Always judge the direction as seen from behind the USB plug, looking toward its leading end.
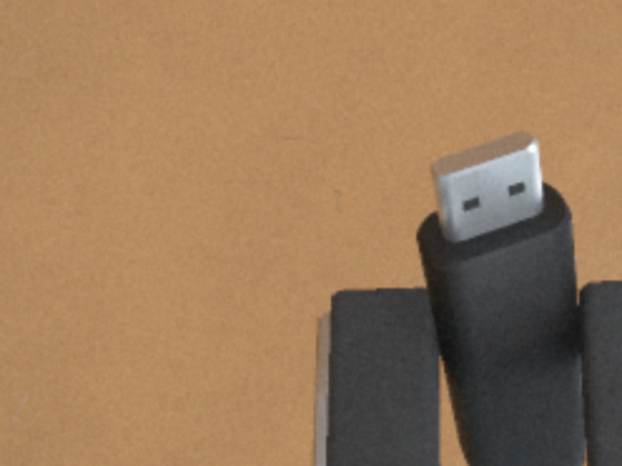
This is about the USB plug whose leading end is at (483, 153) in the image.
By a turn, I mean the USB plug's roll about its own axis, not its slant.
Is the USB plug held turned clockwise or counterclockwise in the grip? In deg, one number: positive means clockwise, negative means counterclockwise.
20
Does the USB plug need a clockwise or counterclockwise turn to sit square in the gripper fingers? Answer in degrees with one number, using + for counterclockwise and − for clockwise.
20
